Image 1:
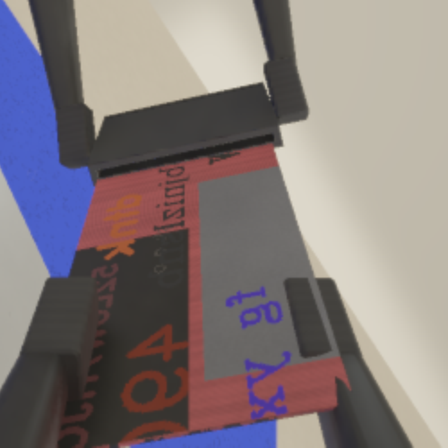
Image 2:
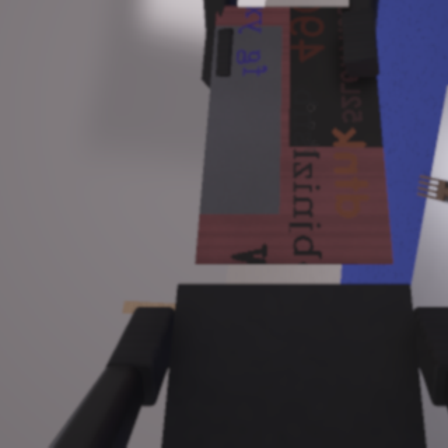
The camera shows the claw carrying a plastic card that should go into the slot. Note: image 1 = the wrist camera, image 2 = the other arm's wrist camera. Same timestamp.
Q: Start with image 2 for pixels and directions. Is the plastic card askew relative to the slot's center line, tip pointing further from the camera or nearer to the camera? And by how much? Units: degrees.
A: 0°
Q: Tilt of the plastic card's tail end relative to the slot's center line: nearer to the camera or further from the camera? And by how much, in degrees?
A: 0°
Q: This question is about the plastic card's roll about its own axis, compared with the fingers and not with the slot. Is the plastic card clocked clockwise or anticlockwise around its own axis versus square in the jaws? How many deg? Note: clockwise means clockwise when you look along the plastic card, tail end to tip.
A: Anticlockwise, 13°
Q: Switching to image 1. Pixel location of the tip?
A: x=184, y=163
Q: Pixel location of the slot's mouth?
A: x=184, y=156
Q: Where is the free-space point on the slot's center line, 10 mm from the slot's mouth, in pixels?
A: x=184, y=172
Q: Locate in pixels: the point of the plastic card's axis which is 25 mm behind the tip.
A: x=183, y=210
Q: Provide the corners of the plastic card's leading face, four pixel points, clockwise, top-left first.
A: x=101, y=179, x=267, y=144, x=268, y=146, x=102, y=181
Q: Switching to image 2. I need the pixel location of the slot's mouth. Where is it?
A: x=294, y=283
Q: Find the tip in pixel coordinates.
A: x=294, y=264
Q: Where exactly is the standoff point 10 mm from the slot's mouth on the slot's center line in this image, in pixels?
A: x=294, y=245
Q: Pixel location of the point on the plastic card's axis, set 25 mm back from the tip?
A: x=294, y=175
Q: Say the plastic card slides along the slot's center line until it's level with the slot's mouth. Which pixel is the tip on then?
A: x=294, y=283
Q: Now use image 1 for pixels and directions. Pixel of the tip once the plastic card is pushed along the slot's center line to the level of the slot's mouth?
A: x=184, y=155
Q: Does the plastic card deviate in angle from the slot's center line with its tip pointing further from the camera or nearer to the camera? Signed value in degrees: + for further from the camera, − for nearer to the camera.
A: 0
